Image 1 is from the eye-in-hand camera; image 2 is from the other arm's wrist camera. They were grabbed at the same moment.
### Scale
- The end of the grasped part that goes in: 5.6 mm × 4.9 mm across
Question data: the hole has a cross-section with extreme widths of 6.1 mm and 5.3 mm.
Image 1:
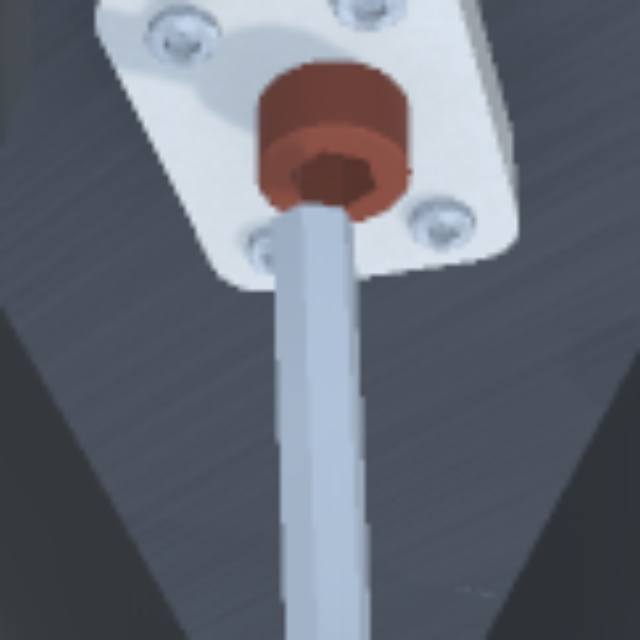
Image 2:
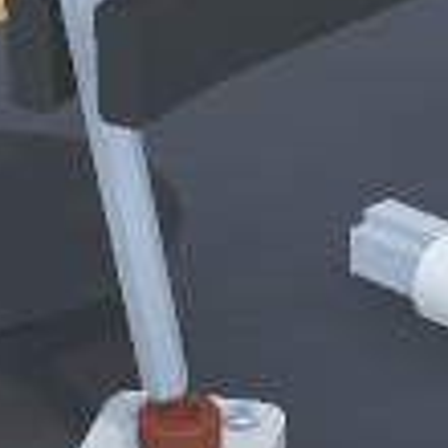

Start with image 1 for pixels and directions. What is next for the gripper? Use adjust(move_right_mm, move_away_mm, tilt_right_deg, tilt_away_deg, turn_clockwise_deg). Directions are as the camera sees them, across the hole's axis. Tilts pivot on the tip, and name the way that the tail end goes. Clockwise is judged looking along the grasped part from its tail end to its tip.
adjust(1.4, -0.3, -2, -16, 1)
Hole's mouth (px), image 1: [333, 180]
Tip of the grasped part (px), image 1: [313, 217]
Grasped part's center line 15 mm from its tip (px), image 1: [320, 421]
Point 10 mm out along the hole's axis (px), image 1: [334, 289]
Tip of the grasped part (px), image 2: [166, 387]
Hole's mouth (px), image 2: [178, 412]
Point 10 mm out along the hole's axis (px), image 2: [176, 339]
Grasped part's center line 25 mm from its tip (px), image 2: [134, 232]
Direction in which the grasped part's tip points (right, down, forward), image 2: [0.15, 0.70, 0.70]
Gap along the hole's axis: 0.32 cm
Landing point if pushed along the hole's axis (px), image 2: [167, 410]
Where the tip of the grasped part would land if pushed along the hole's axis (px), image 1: [313, 183]
